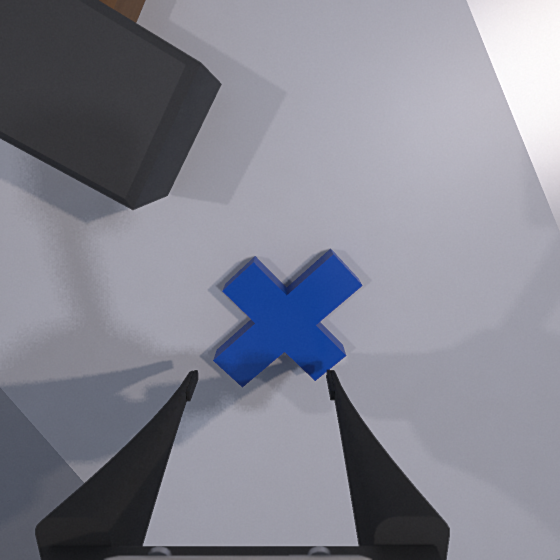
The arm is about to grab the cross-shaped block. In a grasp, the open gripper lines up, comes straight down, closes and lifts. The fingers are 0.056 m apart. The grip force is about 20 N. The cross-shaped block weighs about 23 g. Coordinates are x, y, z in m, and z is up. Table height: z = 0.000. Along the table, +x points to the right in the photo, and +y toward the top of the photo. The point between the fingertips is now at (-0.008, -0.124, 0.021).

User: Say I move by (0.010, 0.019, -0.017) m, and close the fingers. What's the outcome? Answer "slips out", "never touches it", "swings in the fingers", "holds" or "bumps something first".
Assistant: holds

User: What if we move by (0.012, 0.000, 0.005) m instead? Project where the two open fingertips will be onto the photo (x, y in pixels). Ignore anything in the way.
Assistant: (225, 380) and (356, 379)

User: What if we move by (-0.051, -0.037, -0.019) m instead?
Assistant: (110, 420) and (220, 419)

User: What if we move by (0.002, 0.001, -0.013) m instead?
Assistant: (208, 358) and (328, 358)
